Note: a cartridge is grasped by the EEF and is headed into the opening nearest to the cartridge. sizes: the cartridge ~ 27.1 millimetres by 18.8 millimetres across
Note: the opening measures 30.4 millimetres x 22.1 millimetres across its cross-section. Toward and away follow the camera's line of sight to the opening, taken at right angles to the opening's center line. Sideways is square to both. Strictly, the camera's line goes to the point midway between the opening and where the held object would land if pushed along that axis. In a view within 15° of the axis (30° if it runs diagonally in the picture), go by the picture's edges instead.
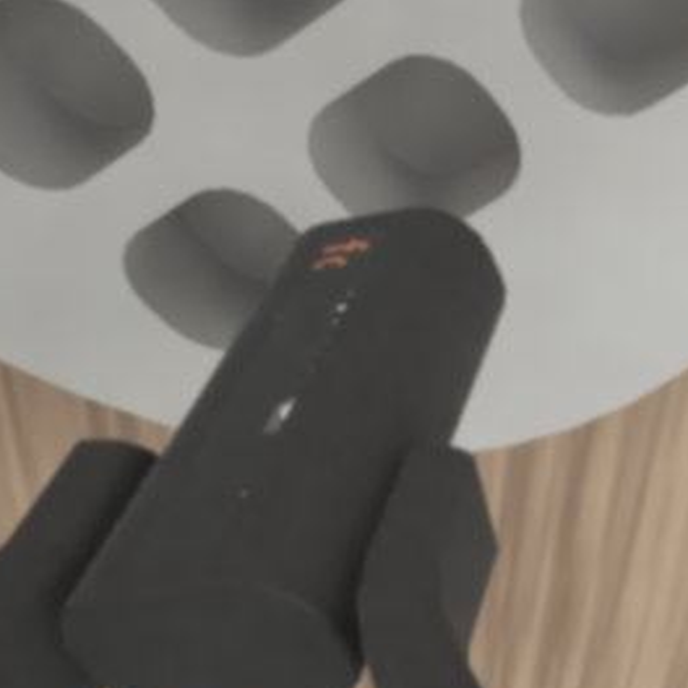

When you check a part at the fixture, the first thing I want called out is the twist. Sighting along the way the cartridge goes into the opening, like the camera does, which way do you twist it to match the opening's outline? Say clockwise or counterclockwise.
counterclockwise
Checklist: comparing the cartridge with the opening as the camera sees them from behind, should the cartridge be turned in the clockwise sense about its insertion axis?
No
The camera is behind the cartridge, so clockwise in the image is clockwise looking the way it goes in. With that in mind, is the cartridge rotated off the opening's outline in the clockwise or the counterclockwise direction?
It's rotated off in the clockwise direction.
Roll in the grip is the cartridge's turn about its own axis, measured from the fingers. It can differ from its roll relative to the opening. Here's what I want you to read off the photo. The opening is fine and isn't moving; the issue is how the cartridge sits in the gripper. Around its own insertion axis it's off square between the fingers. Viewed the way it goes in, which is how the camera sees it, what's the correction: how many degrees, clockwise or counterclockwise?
13 degrees clockwise
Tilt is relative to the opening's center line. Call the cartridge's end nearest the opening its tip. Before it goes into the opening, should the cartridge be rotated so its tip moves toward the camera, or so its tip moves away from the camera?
It should be rotated so its tip moves away from the camera.
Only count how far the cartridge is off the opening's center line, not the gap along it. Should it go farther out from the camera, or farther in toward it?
Farther in toward the camera, 3.5 mm.
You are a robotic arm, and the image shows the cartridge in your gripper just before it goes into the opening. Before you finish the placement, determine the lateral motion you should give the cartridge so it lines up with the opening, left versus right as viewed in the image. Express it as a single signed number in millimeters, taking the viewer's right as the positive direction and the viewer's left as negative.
-6.3 mm
